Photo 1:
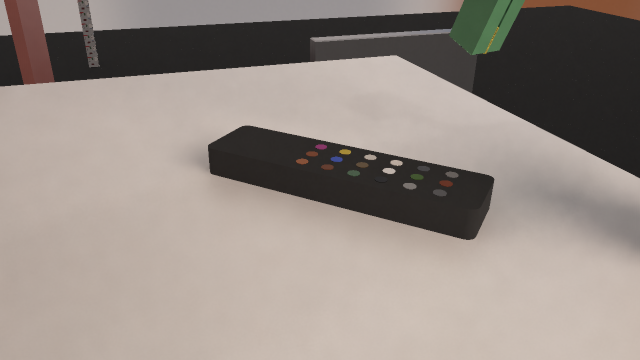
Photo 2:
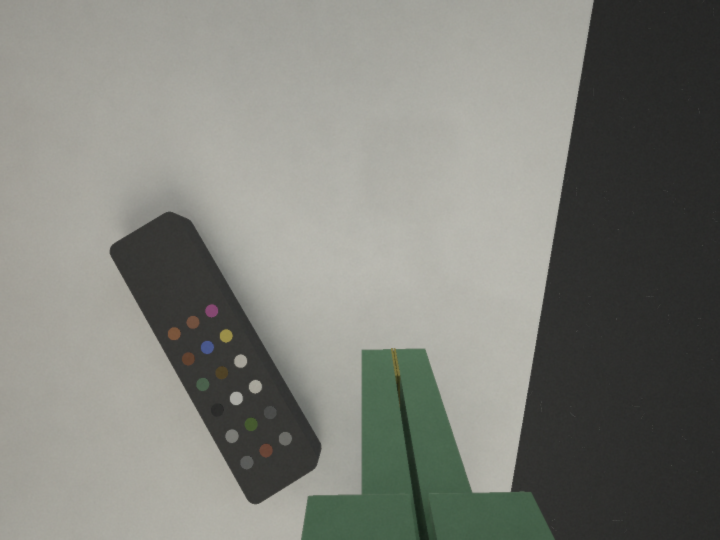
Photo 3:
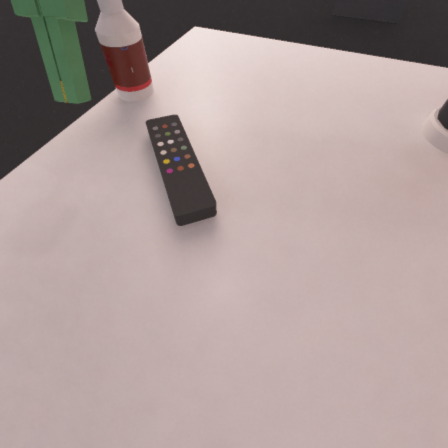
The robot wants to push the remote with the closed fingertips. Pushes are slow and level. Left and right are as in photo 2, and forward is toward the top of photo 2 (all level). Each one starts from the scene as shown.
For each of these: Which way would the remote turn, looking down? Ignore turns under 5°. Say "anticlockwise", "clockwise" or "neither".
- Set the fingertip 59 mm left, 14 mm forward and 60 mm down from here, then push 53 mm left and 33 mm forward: anticlockwise
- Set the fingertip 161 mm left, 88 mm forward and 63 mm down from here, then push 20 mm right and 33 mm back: neither
